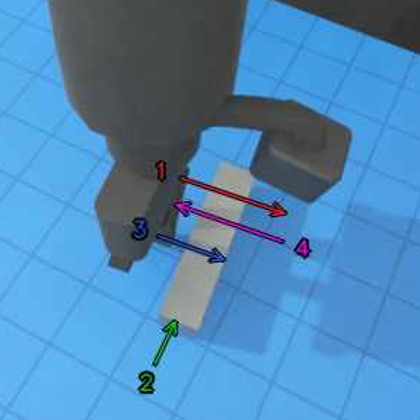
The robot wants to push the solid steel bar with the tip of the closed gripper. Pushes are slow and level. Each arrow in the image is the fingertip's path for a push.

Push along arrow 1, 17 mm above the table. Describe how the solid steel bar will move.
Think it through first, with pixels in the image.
The push goes from [180, 178] to [284, 213].
In the image, it goes mostly right.
The center of mass is at [209, 247].
The push's line passes above the center of mass.
Pushing right, above the center of mass, turns it clockwise.
Answer: It slides, and turns clockwise by about 45° (seen from above).
